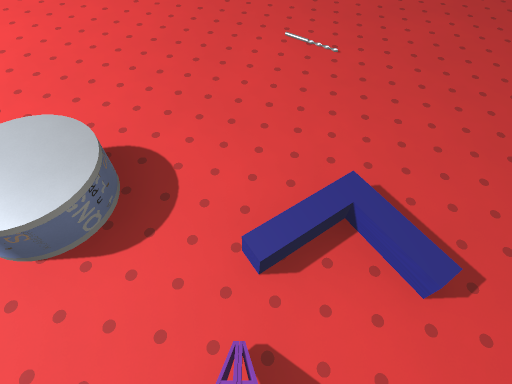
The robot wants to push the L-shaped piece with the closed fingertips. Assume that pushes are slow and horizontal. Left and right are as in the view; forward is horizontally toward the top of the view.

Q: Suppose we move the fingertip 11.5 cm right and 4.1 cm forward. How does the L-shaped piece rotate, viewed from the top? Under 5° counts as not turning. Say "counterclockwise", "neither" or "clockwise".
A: counterclockwise

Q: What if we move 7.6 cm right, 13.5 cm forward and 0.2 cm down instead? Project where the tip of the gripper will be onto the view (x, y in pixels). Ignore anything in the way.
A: (347, 146)

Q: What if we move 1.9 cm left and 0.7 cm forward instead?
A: (201, 329)
